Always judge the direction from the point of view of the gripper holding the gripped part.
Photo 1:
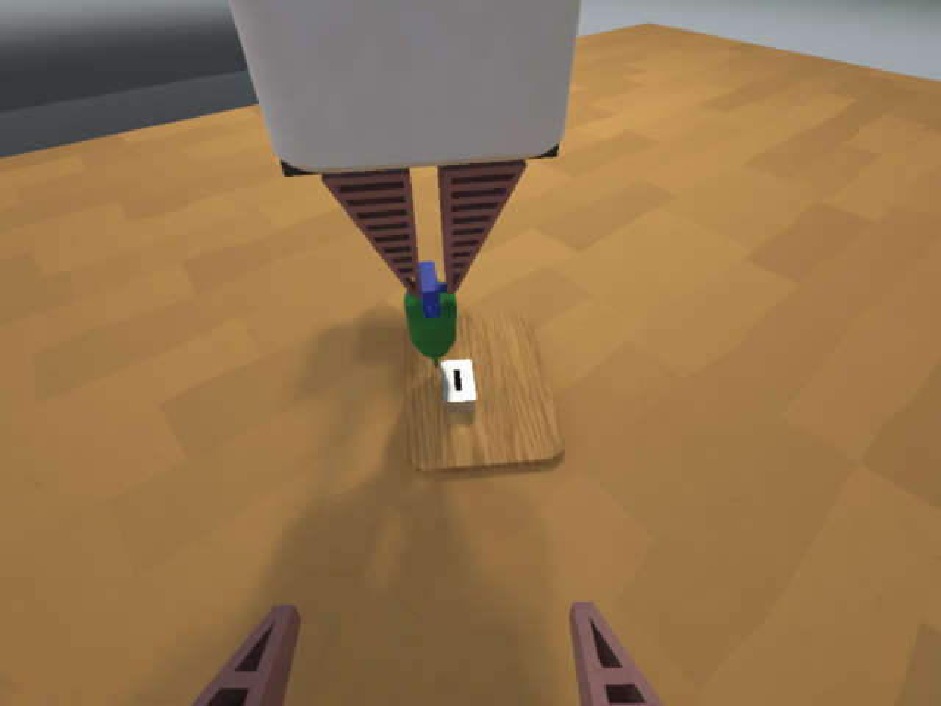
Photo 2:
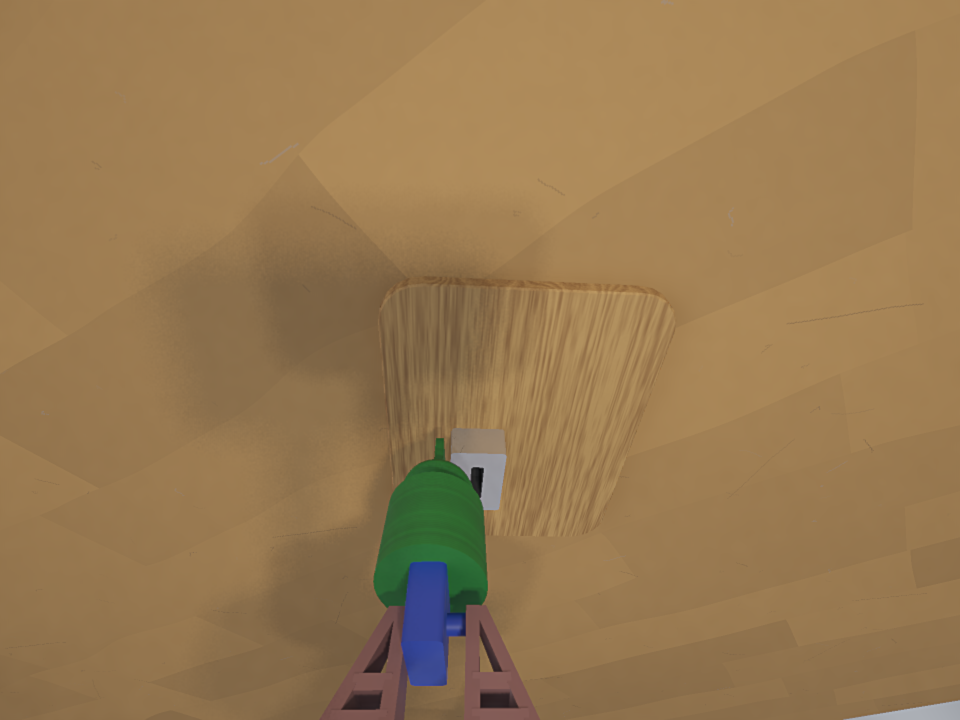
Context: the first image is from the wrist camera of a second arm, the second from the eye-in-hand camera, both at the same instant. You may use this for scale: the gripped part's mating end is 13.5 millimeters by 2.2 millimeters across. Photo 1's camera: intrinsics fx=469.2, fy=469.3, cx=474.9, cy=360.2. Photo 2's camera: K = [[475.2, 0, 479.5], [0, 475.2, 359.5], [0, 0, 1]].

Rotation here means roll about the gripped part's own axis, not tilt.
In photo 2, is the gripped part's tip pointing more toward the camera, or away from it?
Away
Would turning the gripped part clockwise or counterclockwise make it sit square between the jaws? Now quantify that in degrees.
Counterclockwise, 1°
